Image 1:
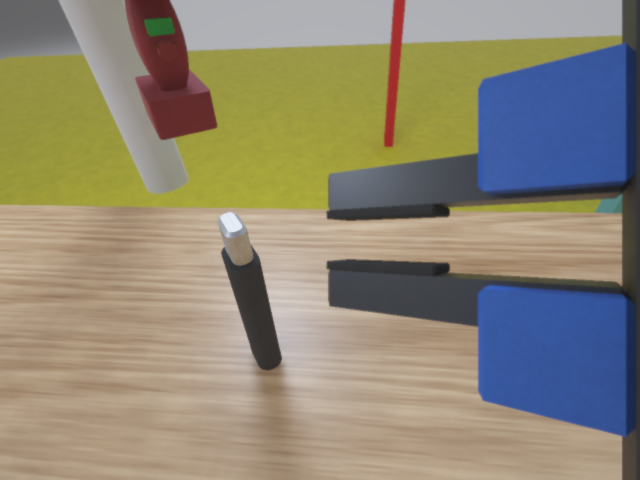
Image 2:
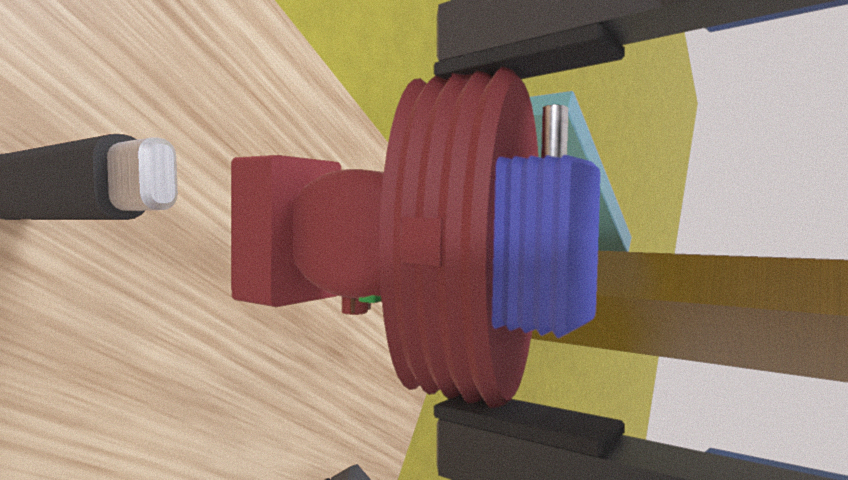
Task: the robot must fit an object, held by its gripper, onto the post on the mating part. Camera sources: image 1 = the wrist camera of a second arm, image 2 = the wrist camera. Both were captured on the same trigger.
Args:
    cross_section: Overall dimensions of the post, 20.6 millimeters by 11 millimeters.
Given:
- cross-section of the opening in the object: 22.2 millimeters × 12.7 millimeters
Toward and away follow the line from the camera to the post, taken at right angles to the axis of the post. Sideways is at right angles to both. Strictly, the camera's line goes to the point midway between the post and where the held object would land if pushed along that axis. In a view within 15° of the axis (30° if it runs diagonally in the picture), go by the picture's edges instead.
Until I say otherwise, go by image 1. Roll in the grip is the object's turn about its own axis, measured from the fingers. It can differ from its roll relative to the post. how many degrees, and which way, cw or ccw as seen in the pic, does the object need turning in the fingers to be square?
2.2° cw

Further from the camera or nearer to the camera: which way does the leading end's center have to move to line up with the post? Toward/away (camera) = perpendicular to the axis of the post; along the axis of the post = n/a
Further

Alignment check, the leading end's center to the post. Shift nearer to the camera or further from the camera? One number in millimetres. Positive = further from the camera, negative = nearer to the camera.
+15.8

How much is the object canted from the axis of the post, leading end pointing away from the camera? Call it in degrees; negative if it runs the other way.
+1.3

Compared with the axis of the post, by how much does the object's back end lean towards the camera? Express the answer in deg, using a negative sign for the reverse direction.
+1.3
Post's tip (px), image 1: (230,221)
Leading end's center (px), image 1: (180,119)
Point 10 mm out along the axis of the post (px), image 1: (226,205)
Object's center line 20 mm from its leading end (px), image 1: (162,56)
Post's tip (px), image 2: (162,173)
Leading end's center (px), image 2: (268,228)
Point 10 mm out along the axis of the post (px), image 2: (182,171)
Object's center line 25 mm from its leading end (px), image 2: (360,233)
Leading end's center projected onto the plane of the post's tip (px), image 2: (128,226)
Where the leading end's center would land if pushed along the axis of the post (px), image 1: (220,245)
